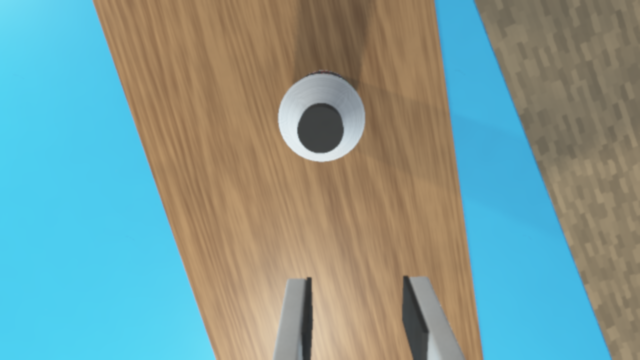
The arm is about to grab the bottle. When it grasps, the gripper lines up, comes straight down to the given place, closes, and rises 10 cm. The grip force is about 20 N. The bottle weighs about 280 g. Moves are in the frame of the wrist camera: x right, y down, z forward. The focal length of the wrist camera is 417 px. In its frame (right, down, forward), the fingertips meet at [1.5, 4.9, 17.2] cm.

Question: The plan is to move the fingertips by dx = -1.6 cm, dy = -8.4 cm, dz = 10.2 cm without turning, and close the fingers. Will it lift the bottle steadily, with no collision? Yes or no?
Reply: Yes

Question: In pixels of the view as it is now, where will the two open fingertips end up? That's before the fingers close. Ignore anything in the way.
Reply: [291, 126] and [347, 125]

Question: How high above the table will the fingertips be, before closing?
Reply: 14.0 cm

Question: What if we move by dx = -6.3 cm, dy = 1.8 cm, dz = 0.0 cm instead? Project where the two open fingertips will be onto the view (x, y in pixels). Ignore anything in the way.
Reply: [160, 341] and [249, 340]

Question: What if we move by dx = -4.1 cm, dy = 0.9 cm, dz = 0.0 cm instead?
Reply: [214, 321] and [303, 320]

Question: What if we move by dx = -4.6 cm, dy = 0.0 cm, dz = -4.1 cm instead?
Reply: [164, 336] and [281, 334]
